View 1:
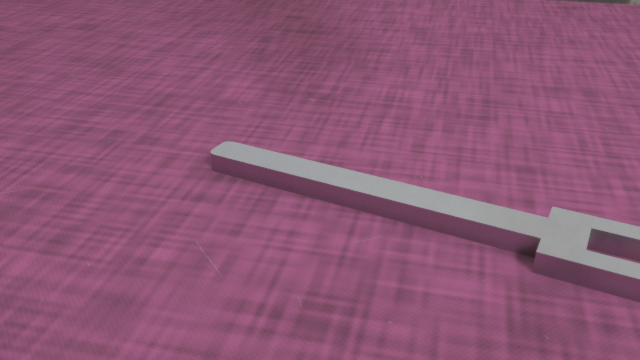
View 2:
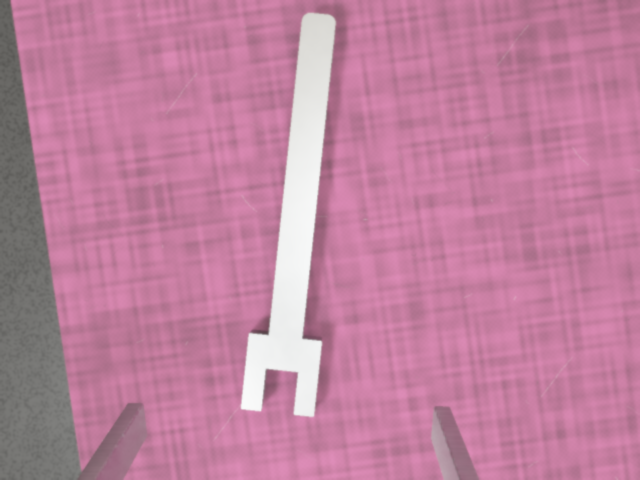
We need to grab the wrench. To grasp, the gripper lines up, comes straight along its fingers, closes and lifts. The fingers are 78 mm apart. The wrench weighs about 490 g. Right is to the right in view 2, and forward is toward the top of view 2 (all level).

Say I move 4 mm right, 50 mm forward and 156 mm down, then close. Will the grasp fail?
No.
